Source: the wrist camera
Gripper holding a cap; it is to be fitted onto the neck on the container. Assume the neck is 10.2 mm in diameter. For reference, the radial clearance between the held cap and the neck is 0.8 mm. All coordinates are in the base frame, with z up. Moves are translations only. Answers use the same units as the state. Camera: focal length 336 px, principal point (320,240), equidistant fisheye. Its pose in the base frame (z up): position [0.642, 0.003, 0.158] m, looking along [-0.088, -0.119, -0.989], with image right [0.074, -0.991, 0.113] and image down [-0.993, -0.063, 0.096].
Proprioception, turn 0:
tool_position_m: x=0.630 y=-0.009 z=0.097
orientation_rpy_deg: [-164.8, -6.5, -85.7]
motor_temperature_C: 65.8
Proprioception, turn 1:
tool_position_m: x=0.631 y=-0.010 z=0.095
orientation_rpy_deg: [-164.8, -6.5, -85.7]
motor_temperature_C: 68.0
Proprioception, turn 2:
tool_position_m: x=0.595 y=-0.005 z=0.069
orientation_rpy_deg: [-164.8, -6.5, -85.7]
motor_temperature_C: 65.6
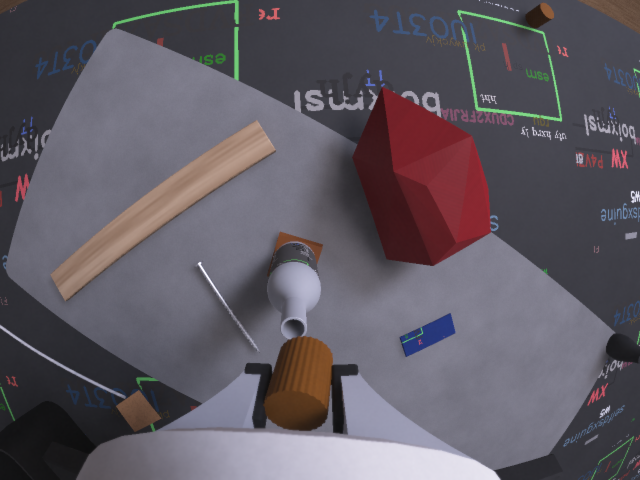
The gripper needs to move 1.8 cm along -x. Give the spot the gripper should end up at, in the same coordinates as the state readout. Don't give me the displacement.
x=0.577 y=-0.005 z=0.069

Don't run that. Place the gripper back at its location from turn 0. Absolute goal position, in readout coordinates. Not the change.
x=0.630 y=-0.009 z=0.097

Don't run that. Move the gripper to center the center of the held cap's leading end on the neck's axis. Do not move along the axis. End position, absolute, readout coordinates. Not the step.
x=0.590 y=-0.001 z=0.068
